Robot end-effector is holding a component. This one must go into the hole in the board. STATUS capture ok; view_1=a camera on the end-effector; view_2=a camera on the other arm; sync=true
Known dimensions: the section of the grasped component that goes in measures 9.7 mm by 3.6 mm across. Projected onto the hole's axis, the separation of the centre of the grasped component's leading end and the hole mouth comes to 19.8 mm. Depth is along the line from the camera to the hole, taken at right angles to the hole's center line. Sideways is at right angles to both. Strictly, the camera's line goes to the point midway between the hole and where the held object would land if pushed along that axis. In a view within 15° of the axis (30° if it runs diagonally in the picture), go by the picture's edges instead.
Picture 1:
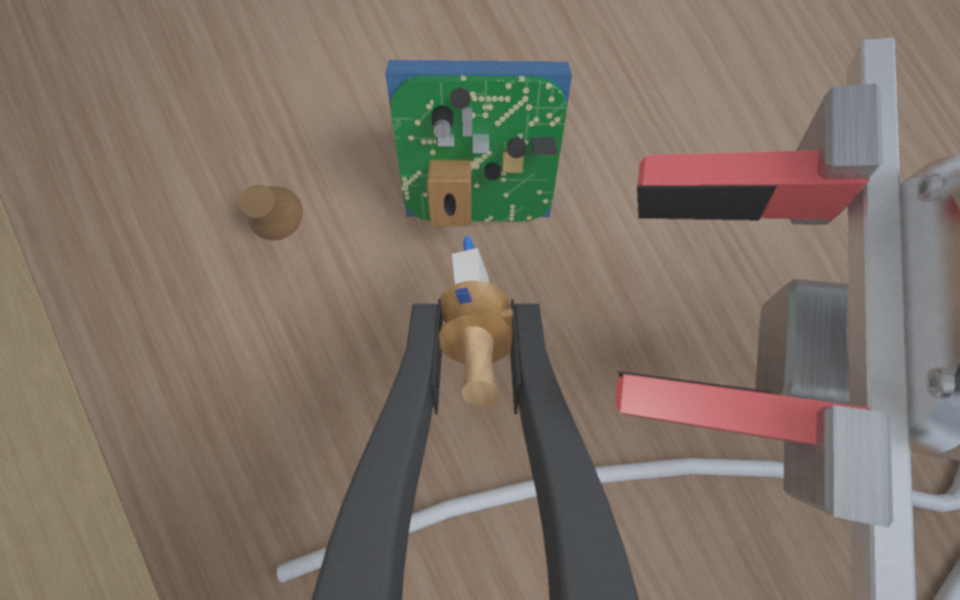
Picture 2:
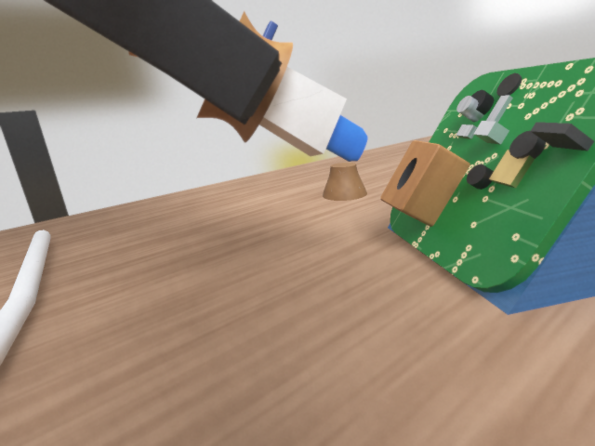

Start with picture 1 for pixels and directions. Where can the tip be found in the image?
(469, 243)
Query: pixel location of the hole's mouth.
(449, 204)
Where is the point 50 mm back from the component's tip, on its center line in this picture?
(478, 368)
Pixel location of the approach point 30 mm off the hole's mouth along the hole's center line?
(446, 263)
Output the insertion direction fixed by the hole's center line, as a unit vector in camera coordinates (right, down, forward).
[-0.01, -0.77, 0.64]
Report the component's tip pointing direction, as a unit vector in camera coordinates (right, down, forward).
[-0.07, -0.76, 0.65]
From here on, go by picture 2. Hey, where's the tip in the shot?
(362, 148)
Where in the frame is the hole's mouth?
(406, 173)
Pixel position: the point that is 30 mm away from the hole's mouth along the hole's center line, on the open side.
(324, 127)
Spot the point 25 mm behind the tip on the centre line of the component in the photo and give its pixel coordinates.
(281, 101)
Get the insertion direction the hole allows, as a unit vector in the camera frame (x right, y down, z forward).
[0.87, 0.39, 0.31]
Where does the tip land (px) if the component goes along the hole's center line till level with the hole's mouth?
(418, 180)
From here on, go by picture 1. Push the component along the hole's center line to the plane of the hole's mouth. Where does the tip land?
(469, 206)
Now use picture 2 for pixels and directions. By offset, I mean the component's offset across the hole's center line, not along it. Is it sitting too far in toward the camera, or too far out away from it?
Too far in toward the camera
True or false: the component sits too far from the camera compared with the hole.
False
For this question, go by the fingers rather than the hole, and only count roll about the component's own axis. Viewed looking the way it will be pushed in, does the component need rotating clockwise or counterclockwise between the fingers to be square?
clockwise
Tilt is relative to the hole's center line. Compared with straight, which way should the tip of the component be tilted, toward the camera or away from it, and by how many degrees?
Toward the camera, 4°
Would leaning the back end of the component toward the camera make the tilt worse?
Yes
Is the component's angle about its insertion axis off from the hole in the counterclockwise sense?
Yes.
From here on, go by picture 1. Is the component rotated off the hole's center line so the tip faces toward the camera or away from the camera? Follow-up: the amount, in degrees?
away, 1 deg
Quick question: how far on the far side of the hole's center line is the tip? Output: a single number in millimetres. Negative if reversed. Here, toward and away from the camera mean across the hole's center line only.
0.3
